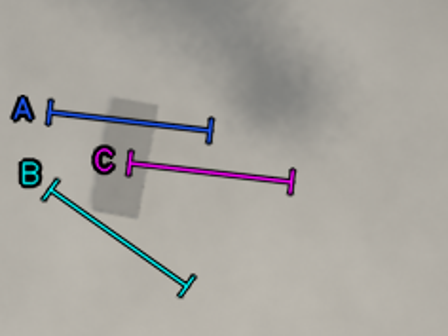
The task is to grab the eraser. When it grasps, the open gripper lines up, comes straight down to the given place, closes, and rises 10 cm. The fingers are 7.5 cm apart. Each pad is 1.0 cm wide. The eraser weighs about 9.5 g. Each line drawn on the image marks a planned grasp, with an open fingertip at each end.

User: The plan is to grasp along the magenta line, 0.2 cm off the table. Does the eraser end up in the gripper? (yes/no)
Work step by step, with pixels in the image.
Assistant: Open fingertips: [129, 163] and [291, 181]
Way in: a finger hits the eraser at [127, 169].
Answer: no
